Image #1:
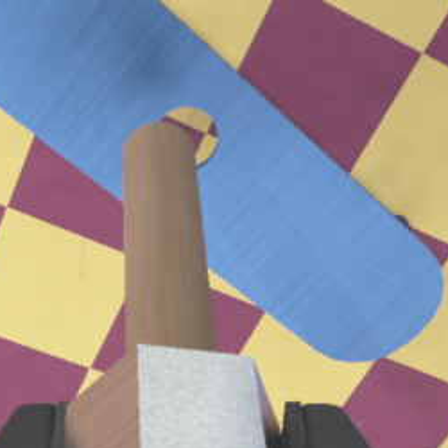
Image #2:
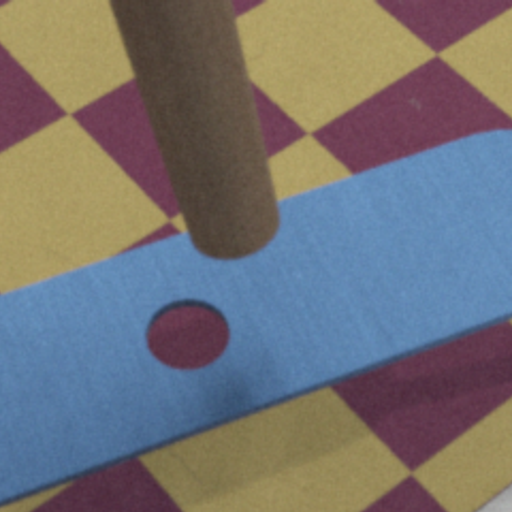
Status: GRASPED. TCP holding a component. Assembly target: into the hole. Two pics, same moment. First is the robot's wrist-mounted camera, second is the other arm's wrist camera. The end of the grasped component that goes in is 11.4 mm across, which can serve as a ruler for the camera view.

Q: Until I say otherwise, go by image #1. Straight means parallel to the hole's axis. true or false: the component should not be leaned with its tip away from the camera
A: false
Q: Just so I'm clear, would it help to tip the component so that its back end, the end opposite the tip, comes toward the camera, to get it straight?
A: Yes
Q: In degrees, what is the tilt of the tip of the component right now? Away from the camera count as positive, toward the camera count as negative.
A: -11.4°
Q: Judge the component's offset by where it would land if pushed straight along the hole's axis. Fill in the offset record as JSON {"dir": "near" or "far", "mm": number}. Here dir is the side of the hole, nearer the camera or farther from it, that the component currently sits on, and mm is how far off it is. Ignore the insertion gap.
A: {"dir": "near", "mm": 5.6}
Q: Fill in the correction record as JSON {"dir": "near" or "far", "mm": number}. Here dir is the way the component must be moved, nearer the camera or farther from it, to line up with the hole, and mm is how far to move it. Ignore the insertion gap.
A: {"dir": "far", "mm": 5.6}
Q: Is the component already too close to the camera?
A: Yes
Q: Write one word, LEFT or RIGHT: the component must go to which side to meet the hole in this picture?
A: RIGHT
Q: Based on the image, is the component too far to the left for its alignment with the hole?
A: Yes
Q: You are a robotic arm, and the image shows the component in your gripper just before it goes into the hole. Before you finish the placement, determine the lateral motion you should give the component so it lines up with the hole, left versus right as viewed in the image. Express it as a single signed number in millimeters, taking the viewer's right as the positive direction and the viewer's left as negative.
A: +4.8 mm
